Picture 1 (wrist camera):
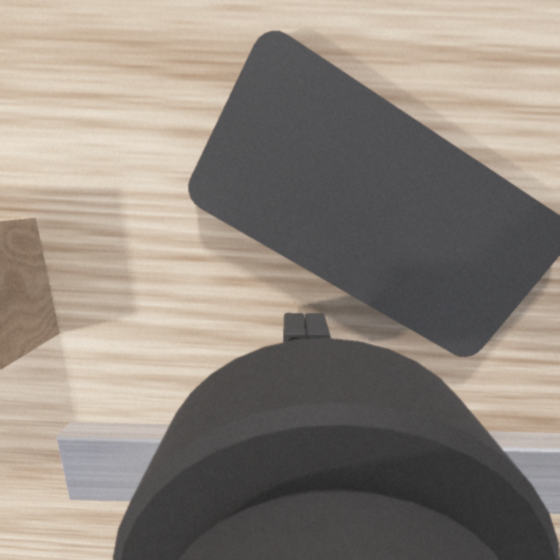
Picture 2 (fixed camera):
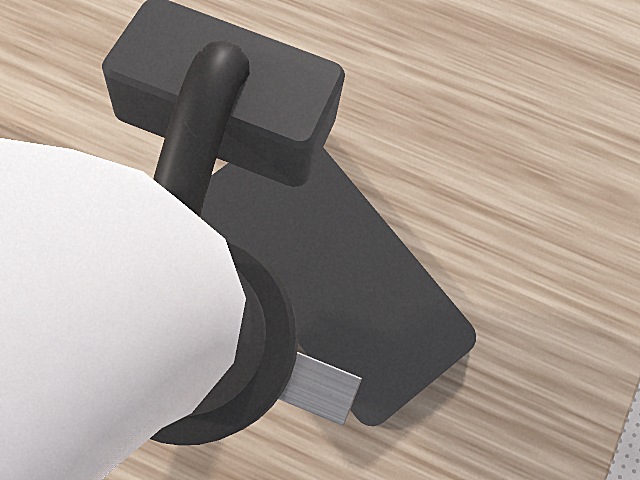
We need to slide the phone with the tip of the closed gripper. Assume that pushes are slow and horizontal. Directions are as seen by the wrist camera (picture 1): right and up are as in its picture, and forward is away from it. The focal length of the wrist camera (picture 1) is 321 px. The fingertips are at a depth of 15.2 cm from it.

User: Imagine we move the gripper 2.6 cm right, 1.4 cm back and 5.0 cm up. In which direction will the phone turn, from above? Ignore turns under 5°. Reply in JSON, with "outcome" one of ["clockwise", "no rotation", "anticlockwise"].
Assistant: {"outcome": "no rotation"}

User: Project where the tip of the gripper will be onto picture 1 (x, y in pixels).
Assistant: [366, 223]

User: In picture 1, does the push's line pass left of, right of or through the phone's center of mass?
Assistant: Through it
